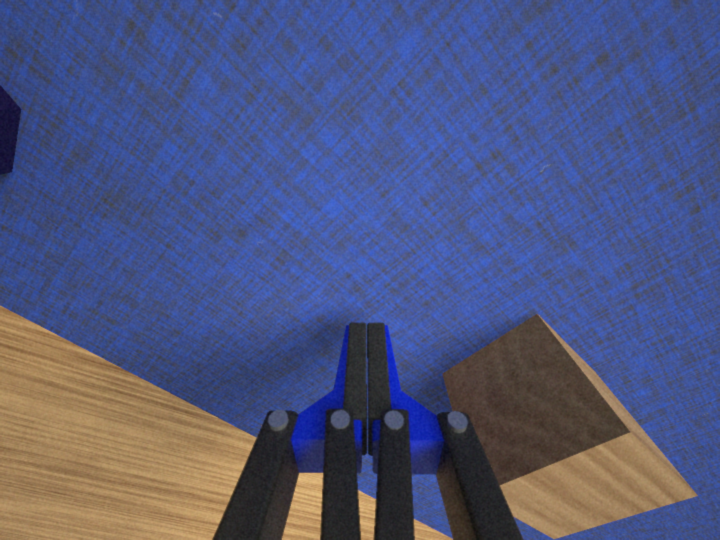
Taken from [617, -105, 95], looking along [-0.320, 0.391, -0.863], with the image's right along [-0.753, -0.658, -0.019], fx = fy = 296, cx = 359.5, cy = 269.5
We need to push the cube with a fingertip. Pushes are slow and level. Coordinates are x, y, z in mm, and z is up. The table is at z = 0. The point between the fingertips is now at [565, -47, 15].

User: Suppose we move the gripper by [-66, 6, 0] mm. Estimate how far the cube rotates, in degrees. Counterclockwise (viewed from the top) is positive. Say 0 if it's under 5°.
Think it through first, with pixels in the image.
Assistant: The push goes from [366, 341] to [468, 421].
In the image, it goes mostly right.
The center of mass is at [545, 422]. Projected to the push's height, it's at [533, 400].
The push's line passes below the center of mass.
Pushing right, below the center of mass, turns it counterclockwise.
Answer: 49

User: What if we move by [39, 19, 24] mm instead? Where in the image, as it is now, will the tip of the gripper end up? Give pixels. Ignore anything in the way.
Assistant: [218, 372]

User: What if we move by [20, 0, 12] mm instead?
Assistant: [320, 337]
